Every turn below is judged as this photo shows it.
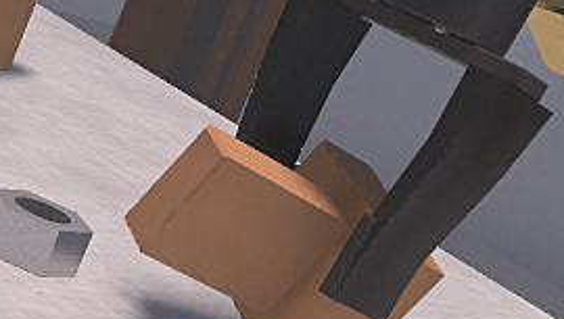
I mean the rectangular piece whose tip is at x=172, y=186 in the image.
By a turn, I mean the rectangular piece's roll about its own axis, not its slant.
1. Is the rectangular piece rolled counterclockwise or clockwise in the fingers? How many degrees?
clockwise, 18 degrees
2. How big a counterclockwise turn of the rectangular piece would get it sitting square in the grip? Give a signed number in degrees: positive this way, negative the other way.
18
